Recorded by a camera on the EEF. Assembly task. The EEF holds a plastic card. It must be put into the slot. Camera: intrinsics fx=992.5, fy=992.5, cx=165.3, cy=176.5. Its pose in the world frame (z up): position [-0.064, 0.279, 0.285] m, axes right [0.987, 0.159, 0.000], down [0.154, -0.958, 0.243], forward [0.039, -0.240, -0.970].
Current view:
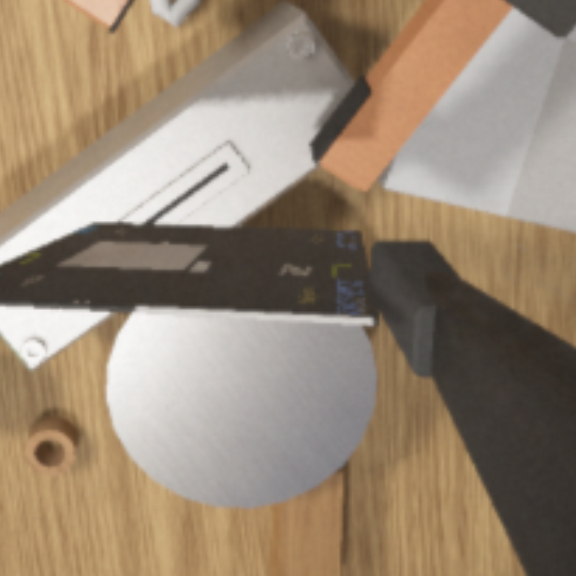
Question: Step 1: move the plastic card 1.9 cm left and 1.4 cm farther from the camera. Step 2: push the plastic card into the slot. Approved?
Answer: No. Swing the plastic card's back end 9 degrees right and 11 degrees farther from the camera, pivoting on its tip. Twist it 37 degrees counterclockwise, as seen from its back end. Then make that move, and push it straight in.
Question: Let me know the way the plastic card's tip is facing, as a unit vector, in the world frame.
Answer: [0.20, -0.15, -0.97]
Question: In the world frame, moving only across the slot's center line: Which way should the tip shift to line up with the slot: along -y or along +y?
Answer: -y
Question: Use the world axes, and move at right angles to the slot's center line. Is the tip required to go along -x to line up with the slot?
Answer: Yes
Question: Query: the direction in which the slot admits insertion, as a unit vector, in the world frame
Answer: [0.00, 0.00, -1.00]
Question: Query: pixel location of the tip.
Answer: (225, 227)
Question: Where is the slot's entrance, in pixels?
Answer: (139, 229)
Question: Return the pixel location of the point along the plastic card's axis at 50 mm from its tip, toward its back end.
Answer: (188, 264)
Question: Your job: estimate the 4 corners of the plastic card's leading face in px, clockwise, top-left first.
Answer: (101, 221), (354, 230), (353, 234), (101, 225)
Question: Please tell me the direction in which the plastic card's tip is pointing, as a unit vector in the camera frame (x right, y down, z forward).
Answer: [0.17, -0.06, 0.98]
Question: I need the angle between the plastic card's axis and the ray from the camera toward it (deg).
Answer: 9 degrees
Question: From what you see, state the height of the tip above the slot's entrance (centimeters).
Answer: 4.6 cm
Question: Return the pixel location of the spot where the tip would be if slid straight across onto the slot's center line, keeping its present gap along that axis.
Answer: (133, 295)
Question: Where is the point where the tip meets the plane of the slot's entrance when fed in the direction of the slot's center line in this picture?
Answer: (214, 173)
